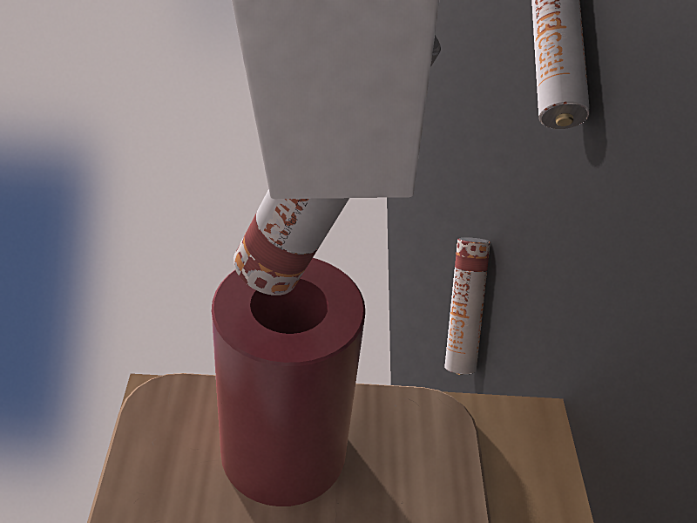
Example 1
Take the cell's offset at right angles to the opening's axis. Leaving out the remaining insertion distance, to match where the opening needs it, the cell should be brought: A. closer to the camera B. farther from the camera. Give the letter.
A
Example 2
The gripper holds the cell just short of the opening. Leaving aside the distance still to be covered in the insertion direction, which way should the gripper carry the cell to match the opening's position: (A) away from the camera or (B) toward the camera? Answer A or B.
B
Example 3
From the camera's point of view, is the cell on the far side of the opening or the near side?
The far side
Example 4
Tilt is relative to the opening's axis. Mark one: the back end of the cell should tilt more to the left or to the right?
left
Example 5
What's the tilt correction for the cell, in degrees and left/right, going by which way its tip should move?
22° right
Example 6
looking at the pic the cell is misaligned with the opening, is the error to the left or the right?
to the left
